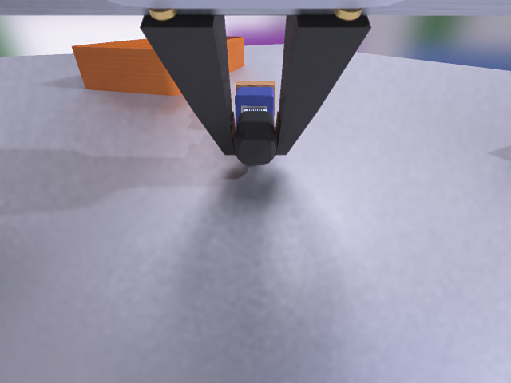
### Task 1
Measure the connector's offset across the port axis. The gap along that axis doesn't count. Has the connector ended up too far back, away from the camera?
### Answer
No
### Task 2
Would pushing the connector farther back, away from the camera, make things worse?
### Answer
No
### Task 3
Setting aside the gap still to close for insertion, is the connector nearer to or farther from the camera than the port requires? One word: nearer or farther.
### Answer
nearer
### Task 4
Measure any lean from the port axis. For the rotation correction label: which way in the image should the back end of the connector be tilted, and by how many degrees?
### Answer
Left, 1.9°
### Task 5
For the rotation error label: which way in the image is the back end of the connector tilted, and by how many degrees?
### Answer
Right, 1.9°
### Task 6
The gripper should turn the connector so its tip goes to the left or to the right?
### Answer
So the tip goes to the right.
